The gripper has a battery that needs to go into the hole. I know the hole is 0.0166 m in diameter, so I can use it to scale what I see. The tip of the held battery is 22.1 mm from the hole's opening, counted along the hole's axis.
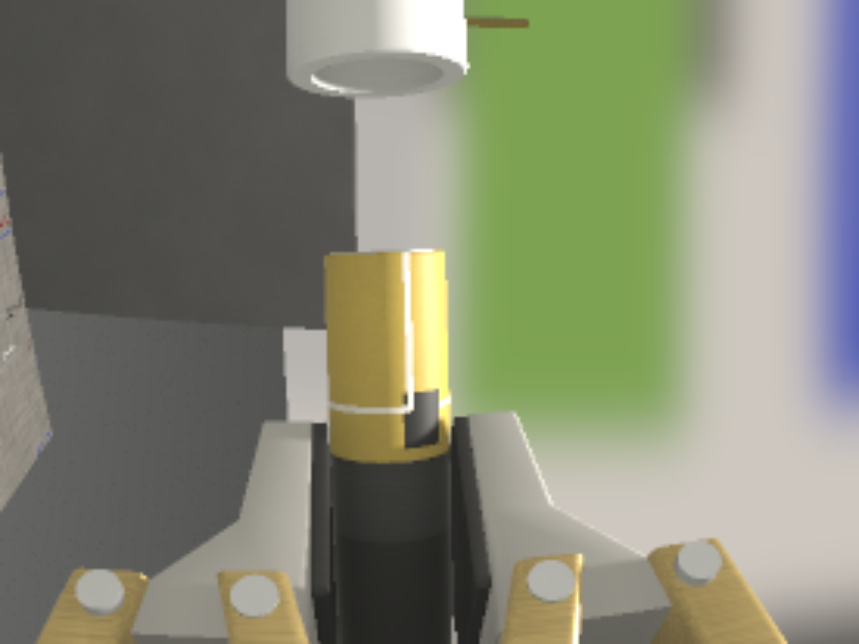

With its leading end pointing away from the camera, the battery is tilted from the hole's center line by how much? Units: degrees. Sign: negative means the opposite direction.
-3
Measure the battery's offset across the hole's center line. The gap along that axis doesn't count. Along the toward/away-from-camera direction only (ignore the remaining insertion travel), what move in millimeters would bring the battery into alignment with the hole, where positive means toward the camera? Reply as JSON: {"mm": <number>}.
{"mm": -2.6}
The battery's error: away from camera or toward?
Toward the camera.
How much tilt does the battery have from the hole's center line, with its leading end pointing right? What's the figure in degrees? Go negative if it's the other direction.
0
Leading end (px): [384, 251]
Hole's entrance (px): [377, 76]
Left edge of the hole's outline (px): [312, 79]
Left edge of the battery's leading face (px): [324, 253]
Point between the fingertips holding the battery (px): [389, 475]
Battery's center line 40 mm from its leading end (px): [393, 573]
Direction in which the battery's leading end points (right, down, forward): [-0.03, -0.99, 0.15]
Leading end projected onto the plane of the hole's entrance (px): [377, 71]
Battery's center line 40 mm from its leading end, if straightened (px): [395, 578]
